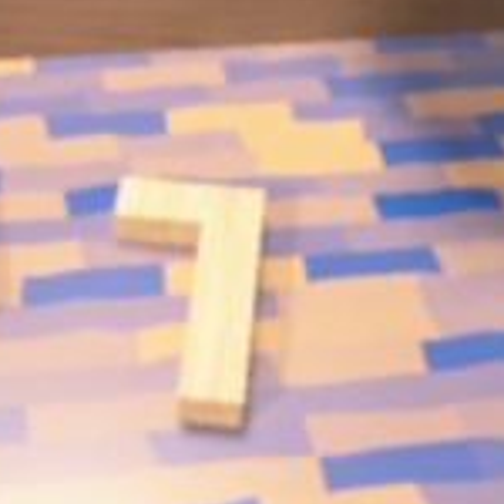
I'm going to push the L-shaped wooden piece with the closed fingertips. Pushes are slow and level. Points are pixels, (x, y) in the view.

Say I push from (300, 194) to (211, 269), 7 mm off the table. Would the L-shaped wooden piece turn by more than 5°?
Yes
